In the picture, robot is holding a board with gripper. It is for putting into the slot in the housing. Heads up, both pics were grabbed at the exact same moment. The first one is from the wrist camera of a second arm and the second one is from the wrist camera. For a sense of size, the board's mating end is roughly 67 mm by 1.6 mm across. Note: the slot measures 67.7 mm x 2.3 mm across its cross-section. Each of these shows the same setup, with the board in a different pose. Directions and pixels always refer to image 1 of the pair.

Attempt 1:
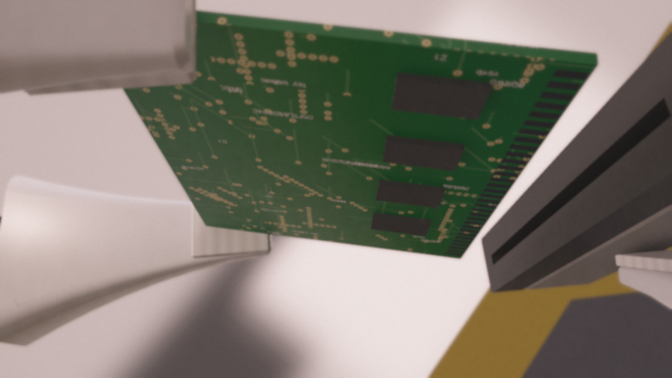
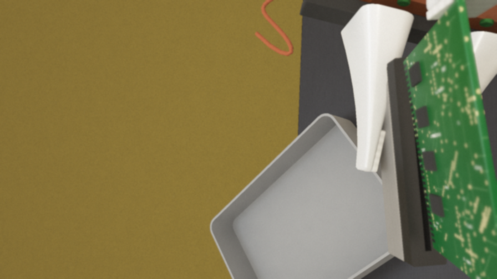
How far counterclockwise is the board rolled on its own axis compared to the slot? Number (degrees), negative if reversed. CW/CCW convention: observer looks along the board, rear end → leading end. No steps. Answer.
+4
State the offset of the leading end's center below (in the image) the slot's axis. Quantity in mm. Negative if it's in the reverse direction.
-4
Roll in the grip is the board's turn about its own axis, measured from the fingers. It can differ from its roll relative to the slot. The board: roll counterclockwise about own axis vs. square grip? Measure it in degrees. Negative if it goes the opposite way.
+4
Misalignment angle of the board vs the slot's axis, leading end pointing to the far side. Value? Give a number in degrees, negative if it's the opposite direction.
-5
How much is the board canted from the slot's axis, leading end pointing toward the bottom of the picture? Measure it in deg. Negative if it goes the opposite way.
+12
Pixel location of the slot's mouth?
[548, 211]
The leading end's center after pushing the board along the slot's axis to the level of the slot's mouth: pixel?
[549, 188]

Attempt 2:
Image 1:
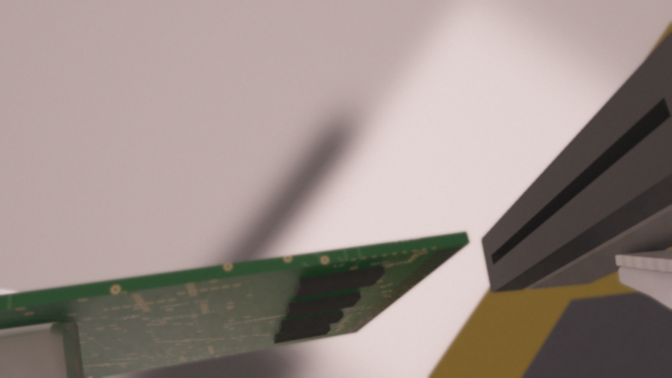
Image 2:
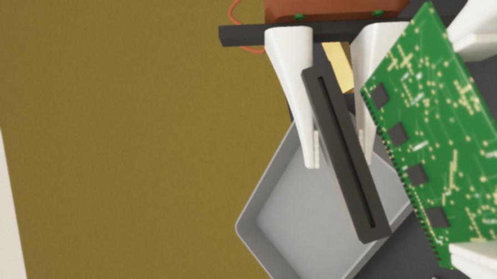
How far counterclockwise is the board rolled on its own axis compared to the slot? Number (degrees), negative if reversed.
+1
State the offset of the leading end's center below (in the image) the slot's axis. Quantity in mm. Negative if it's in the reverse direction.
+12
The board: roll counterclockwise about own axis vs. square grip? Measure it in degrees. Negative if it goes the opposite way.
+16
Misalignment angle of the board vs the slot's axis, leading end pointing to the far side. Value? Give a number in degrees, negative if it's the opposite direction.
+11
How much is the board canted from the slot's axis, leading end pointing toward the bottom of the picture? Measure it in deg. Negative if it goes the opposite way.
-3
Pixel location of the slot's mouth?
[548, 211]
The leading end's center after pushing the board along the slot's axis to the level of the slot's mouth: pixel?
[536, 285]

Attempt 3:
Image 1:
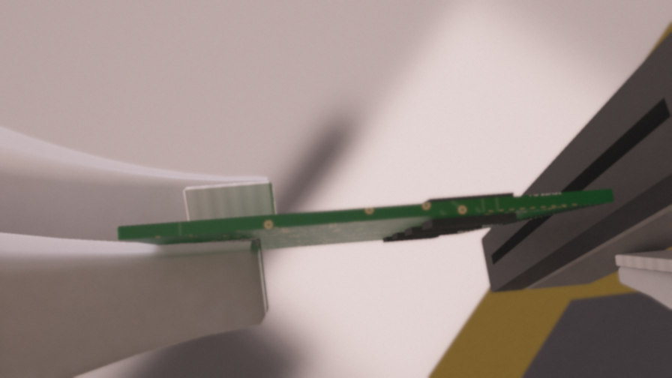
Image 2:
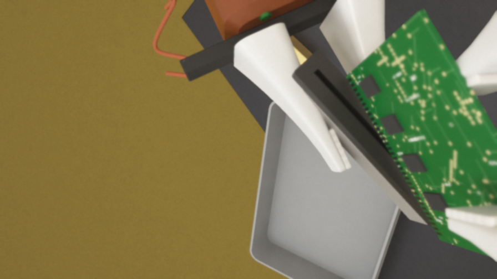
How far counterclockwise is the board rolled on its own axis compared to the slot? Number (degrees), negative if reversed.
-14
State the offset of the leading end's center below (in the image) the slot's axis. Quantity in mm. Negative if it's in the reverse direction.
+1
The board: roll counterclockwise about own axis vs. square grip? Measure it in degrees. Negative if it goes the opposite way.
+25
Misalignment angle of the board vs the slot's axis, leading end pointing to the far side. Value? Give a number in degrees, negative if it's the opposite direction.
+1
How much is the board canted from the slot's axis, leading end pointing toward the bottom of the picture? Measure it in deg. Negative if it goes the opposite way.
0
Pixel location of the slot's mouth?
[548, 211]
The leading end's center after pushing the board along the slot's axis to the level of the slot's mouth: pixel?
[530, 217]

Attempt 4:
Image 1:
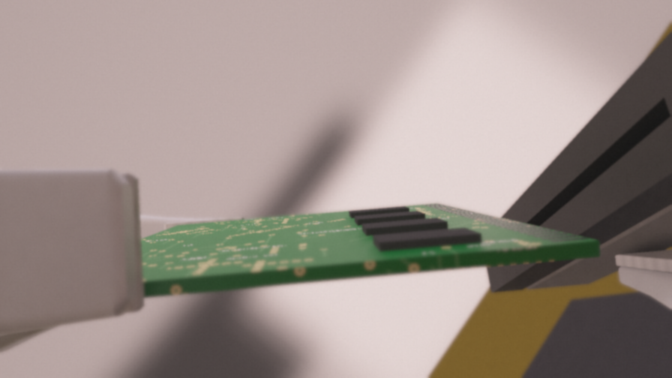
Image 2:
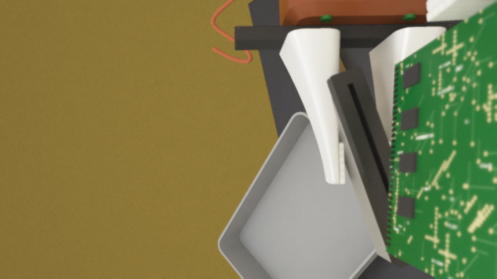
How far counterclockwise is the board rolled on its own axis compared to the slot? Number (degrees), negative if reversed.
-23
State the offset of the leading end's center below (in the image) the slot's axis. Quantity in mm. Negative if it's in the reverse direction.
0
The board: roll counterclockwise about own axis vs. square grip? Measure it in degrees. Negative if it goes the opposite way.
-8
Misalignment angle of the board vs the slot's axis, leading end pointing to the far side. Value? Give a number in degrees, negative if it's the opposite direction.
0
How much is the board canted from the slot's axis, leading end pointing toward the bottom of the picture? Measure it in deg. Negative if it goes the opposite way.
0
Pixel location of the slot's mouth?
[548, 211]
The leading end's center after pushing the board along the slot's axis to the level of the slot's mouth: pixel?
[556, 213]

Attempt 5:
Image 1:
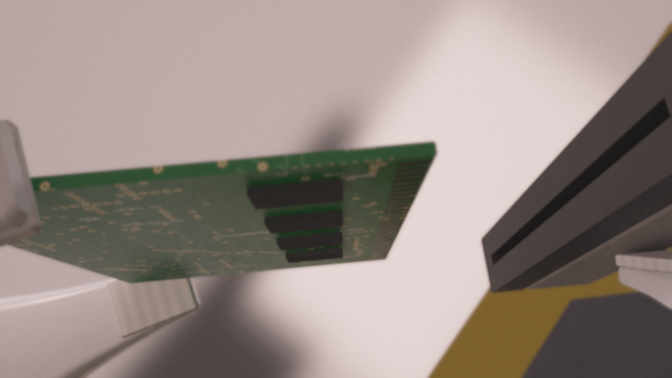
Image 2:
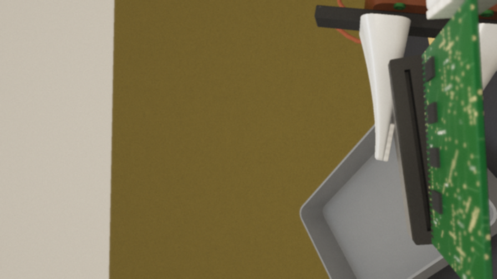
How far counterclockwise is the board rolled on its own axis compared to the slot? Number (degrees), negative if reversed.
-5
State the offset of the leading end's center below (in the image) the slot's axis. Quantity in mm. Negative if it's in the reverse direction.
0
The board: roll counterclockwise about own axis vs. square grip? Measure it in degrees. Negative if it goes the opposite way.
-2
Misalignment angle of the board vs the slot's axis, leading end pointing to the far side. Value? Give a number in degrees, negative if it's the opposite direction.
-1
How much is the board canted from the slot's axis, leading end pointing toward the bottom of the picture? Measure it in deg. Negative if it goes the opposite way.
0
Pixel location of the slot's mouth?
[548, 211]
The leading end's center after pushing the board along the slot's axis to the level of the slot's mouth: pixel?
[547, 209]

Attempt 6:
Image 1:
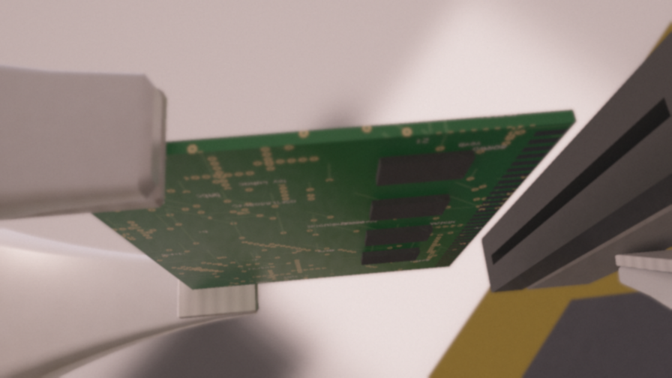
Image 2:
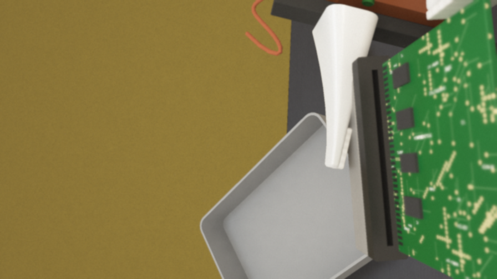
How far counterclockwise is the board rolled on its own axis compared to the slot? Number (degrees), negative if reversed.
0
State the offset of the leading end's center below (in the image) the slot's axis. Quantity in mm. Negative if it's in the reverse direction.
0
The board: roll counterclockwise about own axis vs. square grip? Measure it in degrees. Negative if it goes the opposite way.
0
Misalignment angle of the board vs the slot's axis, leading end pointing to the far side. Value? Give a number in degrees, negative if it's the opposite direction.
0
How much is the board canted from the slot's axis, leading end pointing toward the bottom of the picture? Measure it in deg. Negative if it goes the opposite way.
0
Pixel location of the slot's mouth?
[548, 211]
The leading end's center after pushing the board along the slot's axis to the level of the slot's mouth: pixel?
[548, 211]
